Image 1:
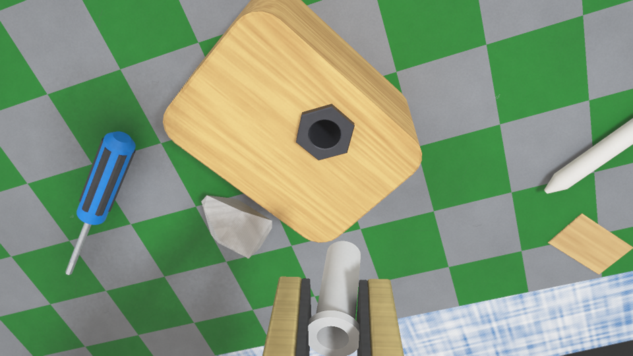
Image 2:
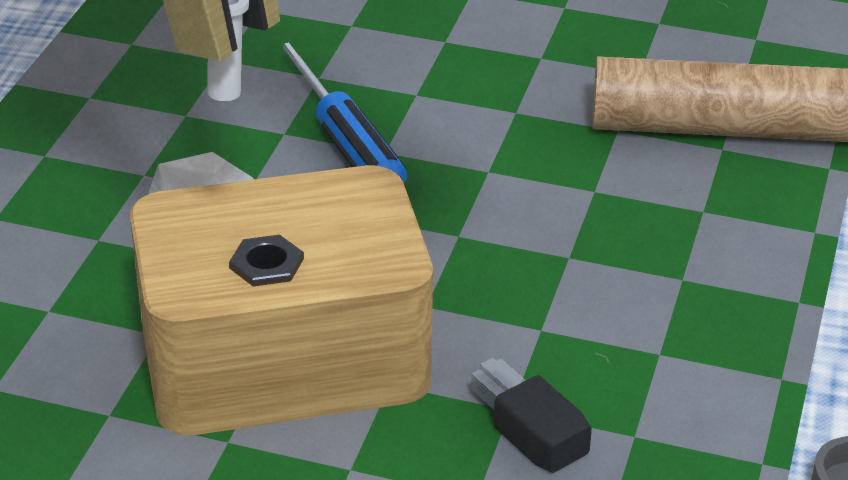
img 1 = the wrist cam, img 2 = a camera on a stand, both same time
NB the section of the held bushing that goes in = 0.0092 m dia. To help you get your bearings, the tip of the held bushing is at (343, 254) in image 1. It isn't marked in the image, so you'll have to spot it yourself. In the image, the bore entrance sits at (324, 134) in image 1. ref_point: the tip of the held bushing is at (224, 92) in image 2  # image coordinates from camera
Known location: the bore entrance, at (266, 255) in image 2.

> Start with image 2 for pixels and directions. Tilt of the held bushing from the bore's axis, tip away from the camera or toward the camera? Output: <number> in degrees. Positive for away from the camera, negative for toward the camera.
-2.9

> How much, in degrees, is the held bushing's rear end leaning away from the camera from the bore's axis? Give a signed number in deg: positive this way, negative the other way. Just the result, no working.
2.9
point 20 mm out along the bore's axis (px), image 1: (323, 161)
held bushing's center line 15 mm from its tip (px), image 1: (338, 293)
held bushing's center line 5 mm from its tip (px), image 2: (224, 76)
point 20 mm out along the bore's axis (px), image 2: (263, 202)
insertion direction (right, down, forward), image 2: [-0.01, 0.78, 0.62]
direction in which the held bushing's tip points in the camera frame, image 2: [-0.08, 0.81, 0.58]
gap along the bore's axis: 59.7 mm
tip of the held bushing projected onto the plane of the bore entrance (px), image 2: (235, 259)
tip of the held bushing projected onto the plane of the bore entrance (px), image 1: (343, 150)

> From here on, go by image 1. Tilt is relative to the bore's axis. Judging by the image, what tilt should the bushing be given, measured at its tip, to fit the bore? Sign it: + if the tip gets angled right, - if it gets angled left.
-4.9°

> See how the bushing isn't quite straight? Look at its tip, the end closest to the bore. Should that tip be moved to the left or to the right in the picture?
Left
